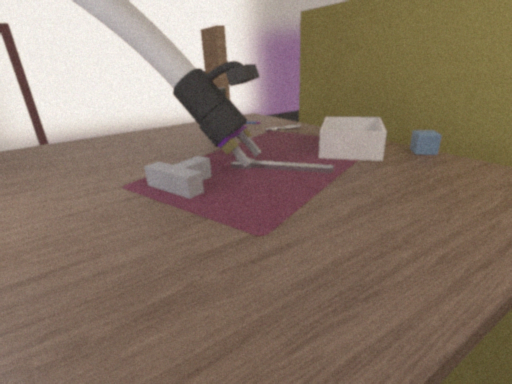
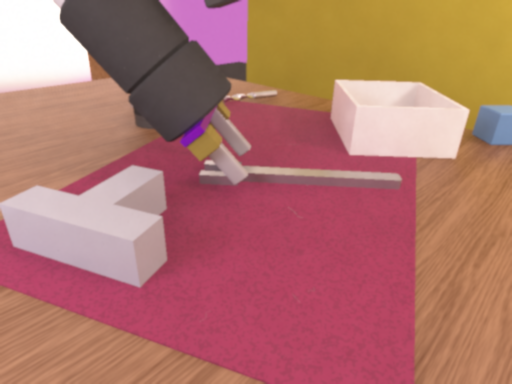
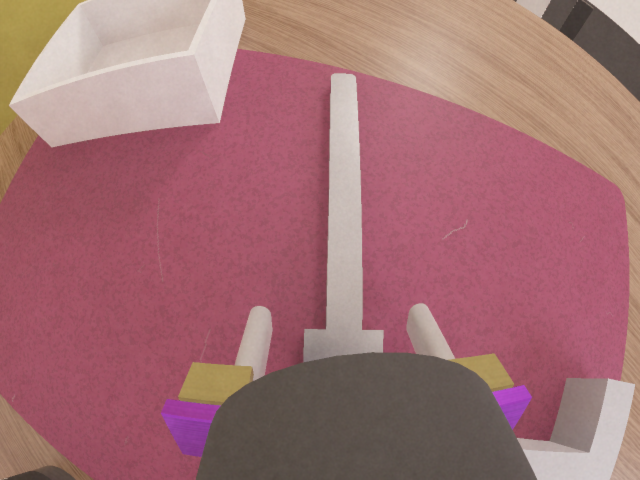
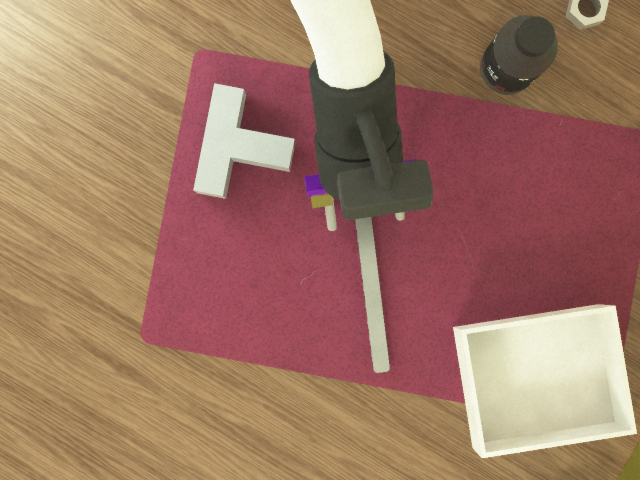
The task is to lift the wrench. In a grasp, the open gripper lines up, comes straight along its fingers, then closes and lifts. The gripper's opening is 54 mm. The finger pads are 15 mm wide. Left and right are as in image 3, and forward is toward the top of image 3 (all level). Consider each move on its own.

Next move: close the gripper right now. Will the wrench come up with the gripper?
No.

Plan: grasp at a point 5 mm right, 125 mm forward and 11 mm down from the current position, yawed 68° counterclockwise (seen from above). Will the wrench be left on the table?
Yes

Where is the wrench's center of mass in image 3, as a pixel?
(344, 227)
